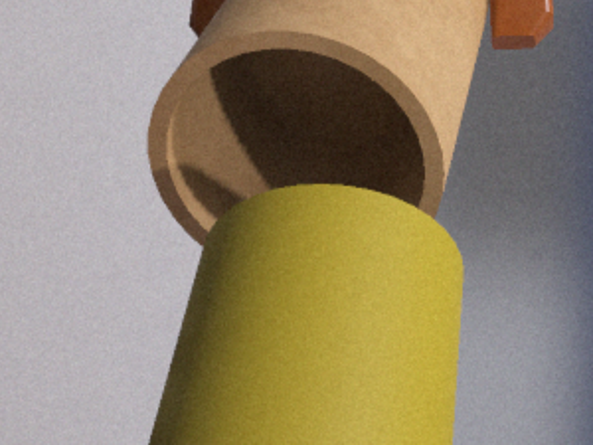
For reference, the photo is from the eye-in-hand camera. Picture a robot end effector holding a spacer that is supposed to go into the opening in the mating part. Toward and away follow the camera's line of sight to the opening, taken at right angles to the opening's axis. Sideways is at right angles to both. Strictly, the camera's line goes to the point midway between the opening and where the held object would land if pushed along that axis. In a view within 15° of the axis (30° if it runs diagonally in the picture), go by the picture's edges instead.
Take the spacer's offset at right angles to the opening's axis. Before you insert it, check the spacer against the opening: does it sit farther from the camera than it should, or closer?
Farther
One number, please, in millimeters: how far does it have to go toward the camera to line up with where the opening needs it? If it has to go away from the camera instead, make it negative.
+4 mm
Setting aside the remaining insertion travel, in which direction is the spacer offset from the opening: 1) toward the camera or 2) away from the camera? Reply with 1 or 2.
2
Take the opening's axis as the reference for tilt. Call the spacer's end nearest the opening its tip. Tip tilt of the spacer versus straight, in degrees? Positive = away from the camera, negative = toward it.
-13°
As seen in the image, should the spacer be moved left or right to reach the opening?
Left
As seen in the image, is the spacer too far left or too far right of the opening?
Too far right
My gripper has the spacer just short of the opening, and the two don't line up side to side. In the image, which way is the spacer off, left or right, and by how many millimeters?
Right, 5 mm
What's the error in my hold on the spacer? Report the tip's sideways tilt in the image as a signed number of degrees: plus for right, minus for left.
-9°
